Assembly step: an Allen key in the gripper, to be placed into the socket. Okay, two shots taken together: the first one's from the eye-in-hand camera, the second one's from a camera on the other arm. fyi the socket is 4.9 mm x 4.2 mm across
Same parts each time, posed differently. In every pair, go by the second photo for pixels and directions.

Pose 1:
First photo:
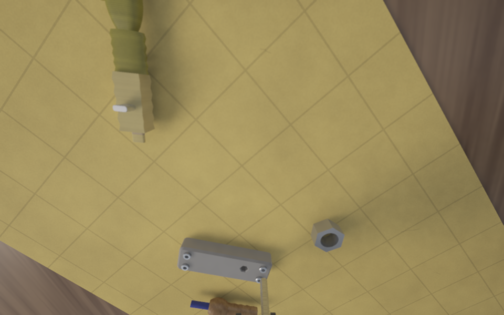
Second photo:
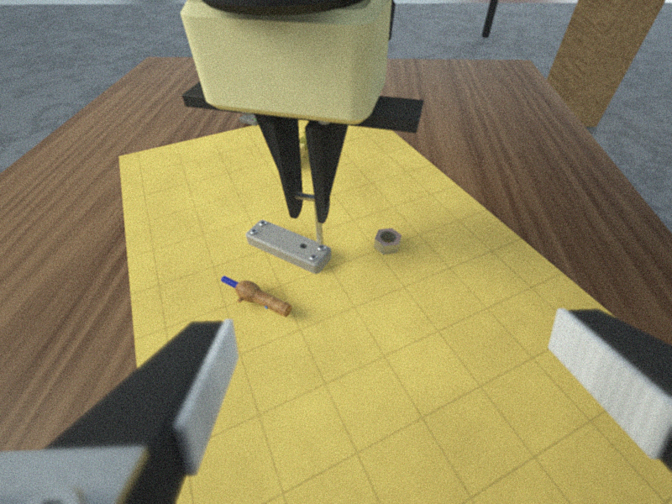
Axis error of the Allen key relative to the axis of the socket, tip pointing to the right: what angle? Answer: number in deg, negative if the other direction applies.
0.0
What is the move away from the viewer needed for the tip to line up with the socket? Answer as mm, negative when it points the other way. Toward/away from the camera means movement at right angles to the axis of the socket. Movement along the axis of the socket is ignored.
5
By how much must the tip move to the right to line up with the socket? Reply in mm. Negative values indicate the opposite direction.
-11
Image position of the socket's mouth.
(303, 245)
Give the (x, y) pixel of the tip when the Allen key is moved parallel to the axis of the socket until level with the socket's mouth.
(320, 250)

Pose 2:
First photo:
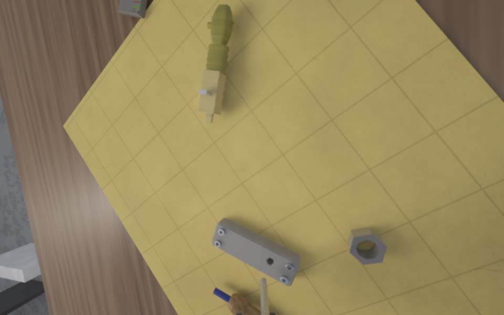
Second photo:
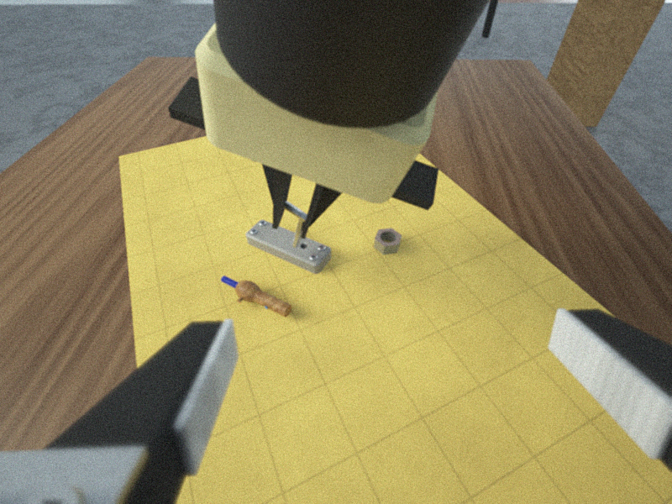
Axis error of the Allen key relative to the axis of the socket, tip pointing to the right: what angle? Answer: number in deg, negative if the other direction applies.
-10.9
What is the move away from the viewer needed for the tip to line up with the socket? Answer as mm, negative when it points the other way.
6
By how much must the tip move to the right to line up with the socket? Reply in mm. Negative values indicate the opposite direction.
5
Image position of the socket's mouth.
(303, 245)
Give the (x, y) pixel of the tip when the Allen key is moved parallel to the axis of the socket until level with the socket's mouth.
(296, 253)

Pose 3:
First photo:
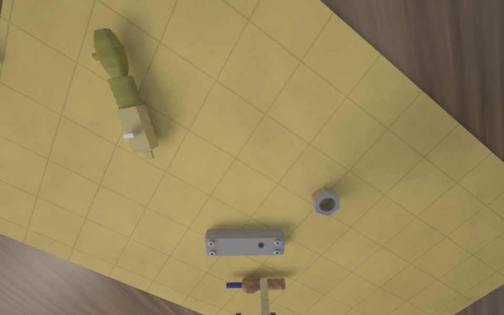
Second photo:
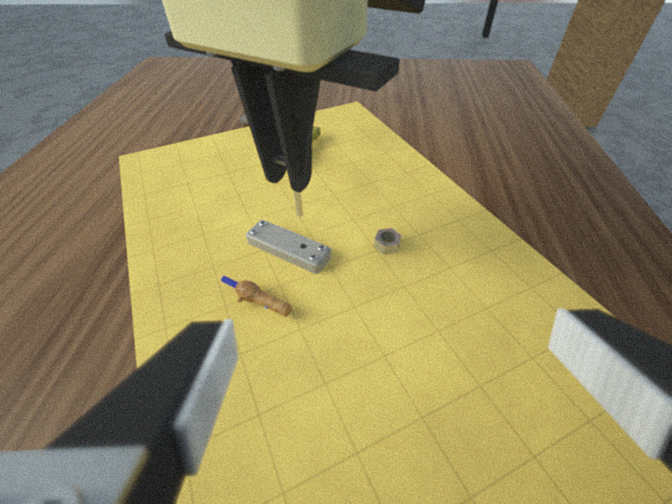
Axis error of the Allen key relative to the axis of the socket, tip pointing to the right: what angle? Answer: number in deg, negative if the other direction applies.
0.0
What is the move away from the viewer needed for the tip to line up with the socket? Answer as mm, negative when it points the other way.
0
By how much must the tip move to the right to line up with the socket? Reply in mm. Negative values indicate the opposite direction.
0
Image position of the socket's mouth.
(303, 245)
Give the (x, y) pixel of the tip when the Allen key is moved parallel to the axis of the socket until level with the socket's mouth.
(303, 245)

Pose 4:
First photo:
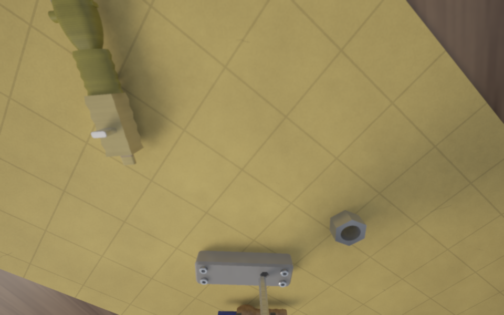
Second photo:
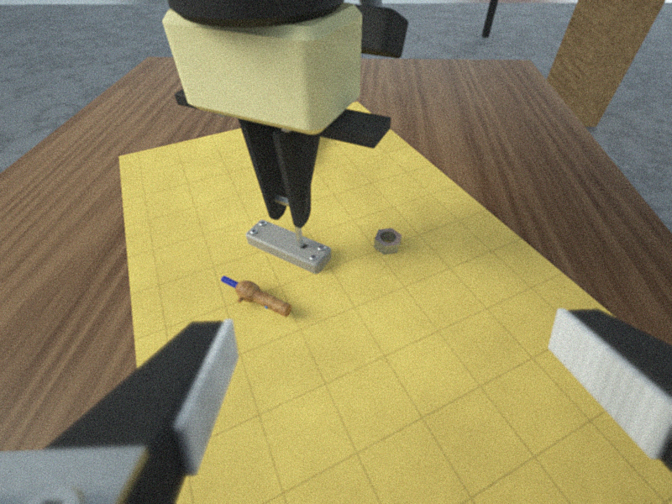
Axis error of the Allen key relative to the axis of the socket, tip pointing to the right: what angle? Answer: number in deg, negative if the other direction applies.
0.8
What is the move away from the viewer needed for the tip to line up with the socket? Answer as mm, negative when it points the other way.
0
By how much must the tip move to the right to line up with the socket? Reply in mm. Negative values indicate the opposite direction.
2
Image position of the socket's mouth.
(303, 245)
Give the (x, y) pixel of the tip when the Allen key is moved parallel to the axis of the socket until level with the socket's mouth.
(300, 246)

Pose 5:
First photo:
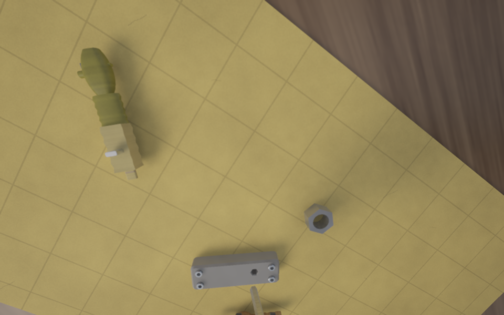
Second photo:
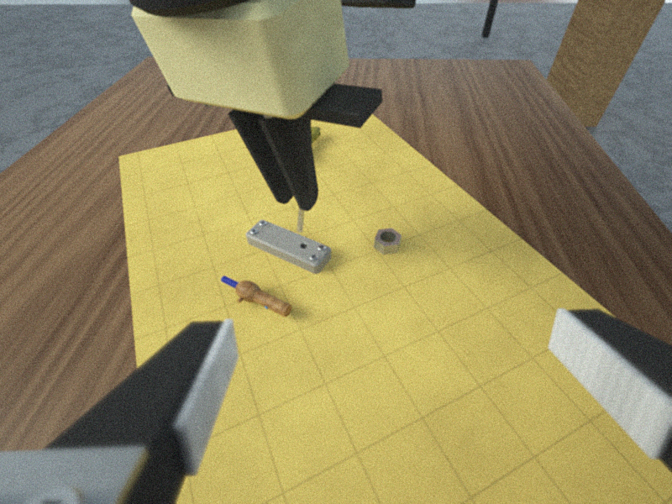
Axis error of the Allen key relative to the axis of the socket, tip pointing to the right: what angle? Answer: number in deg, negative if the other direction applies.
-10.1
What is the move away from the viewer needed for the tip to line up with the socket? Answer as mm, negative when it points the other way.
-1
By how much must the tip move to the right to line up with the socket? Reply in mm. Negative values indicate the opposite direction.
1
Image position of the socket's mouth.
(303, 245)
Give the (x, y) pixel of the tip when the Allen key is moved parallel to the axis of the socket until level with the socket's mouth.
(301, 244)

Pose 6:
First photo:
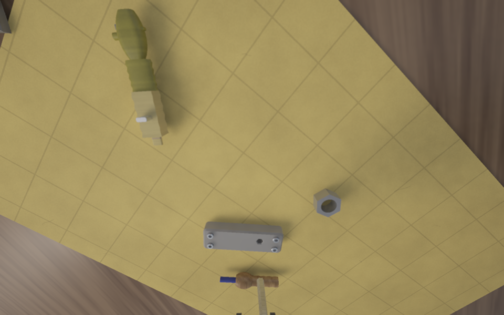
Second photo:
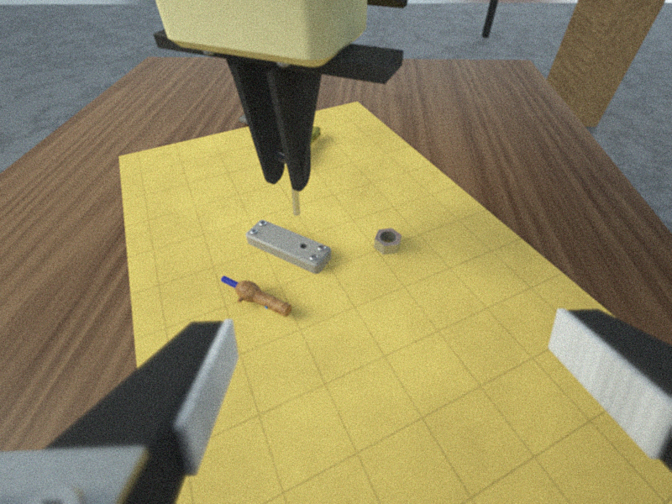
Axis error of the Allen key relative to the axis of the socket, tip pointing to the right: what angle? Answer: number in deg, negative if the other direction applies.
-2.7
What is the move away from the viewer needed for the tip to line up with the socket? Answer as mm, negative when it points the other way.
1
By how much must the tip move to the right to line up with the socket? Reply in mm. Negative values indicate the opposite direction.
2
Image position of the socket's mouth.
(303, 245)
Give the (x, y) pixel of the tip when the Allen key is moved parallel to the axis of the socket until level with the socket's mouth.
(301, 247)
